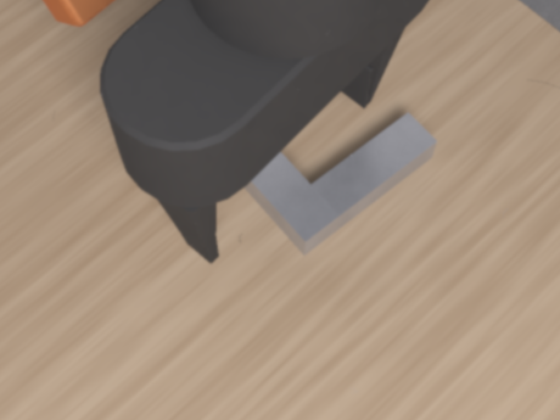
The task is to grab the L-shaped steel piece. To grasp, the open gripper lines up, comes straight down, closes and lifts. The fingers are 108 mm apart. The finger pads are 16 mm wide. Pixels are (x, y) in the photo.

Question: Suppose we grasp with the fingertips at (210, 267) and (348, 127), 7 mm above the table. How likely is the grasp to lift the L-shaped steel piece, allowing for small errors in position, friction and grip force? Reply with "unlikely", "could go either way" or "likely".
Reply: likely
